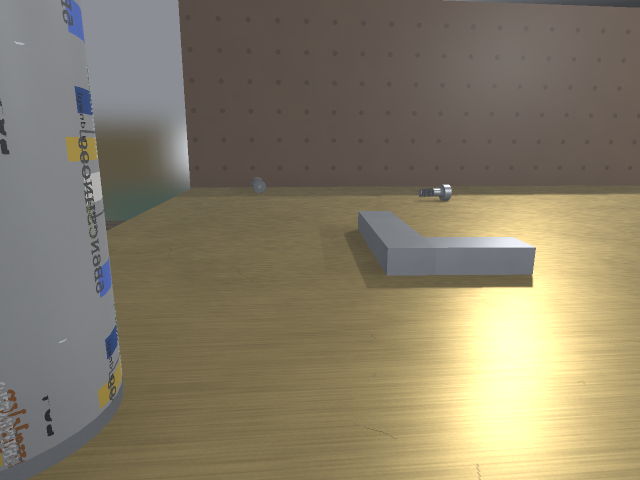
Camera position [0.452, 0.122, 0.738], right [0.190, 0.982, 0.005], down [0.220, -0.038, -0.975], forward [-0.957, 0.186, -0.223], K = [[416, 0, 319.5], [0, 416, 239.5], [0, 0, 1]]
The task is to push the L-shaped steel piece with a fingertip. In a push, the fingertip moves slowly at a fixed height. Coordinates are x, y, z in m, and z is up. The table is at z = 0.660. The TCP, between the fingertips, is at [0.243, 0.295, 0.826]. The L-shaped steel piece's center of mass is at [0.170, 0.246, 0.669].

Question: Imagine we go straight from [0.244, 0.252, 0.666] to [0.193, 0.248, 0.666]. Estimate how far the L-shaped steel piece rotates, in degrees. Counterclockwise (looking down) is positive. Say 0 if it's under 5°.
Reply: 0
